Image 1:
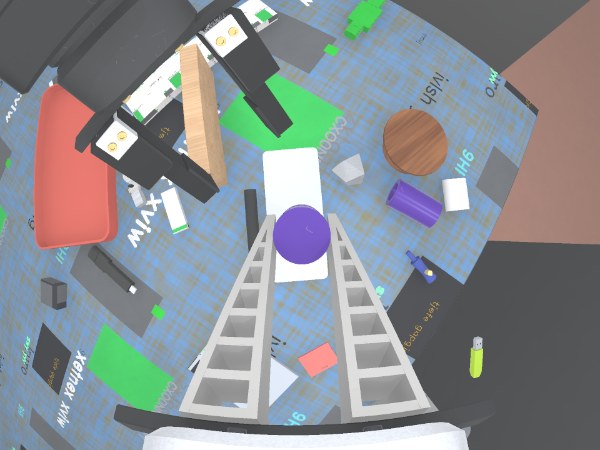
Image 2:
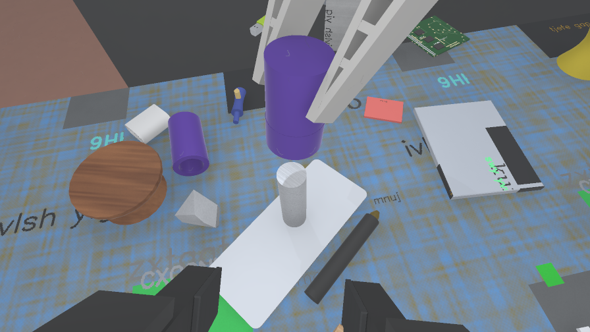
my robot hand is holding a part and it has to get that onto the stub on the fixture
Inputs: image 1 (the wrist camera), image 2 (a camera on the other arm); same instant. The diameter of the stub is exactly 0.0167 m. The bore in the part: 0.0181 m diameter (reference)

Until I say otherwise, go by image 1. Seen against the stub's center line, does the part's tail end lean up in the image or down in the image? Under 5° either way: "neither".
down

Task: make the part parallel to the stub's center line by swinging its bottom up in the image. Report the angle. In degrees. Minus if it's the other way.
-7

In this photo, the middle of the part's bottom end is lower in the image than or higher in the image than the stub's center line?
lower

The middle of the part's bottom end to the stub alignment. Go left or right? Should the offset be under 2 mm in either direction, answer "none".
none
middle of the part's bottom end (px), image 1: (301, 226)
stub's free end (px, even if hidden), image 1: (301, 223)
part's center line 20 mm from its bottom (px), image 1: (301, 230)
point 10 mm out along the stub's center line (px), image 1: (301, 222)
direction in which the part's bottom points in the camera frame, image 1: [0.00, -0.09, 1.00]
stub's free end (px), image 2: (291, 174)
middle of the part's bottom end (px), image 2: (293, 138)
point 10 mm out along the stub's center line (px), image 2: (290, 164)
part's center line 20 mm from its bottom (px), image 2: (296, 106)
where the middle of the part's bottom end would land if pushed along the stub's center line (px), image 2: (295, 171)
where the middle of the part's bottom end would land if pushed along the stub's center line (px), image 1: (301, 227)
